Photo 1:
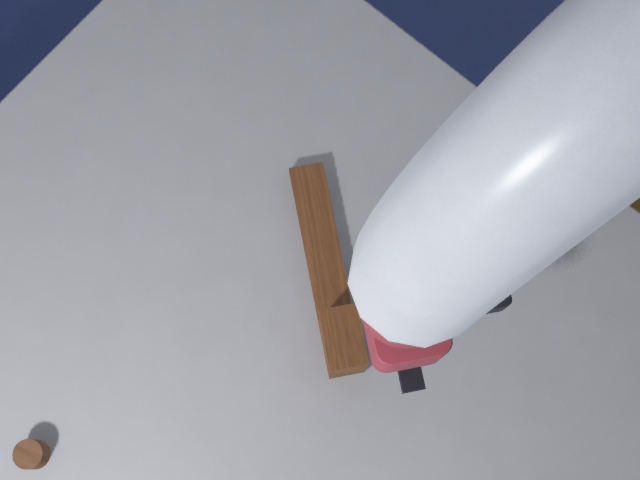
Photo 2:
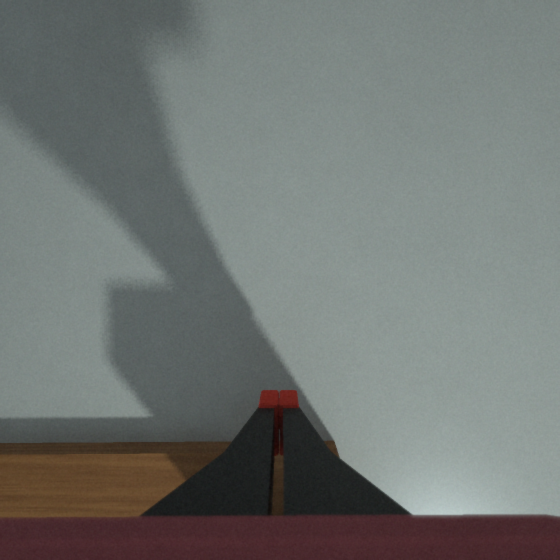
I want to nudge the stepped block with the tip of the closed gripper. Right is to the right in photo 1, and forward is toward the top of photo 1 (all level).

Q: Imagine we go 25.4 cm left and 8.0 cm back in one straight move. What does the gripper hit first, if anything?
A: The stepped block
